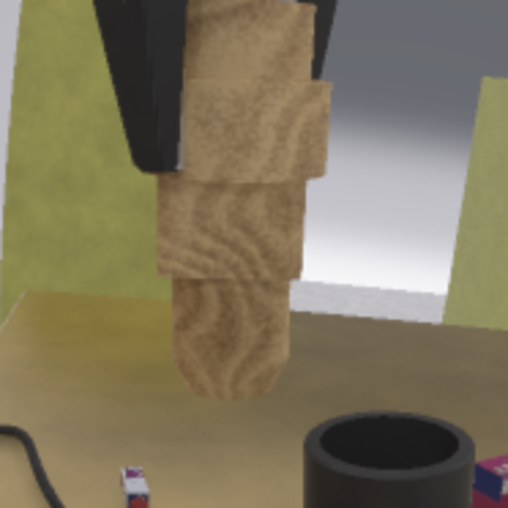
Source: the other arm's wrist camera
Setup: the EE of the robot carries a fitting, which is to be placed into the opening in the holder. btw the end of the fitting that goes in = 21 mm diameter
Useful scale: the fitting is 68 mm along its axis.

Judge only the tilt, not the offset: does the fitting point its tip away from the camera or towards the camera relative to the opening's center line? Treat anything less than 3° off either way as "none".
none
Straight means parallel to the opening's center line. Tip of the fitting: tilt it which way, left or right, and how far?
2° to the right
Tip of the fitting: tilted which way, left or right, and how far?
2° to the left
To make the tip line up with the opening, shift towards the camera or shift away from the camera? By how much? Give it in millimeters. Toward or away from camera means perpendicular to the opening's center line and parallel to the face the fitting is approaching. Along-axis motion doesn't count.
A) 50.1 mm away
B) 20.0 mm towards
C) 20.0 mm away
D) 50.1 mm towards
B
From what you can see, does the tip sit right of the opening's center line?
No
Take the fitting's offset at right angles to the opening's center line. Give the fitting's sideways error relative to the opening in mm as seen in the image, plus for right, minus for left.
-27.7 mm
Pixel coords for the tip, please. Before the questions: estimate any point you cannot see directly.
[229, 385]
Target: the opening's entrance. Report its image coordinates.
[389, 441]
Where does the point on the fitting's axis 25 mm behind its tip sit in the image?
[231, 251]
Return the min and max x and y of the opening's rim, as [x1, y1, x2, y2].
[320, 415, 459, 469]
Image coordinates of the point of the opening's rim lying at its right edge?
[458, 440]
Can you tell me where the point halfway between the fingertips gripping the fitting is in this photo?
[227, 161]
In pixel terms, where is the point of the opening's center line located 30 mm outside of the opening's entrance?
[395, 260]
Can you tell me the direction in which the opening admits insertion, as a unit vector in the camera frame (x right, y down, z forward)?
[-0.02, 0.94, 0.34]
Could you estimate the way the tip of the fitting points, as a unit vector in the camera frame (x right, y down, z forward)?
[-0.06, 0.93, 0.35]
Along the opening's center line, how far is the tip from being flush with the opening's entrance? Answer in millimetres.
2.7 mm
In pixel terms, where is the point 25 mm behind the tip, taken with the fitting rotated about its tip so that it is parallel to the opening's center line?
[226, 250]
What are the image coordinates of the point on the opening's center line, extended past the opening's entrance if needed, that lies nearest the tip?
[390, 425]
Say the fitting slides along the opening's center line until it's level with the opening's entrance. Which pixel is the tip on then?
[229, 399]
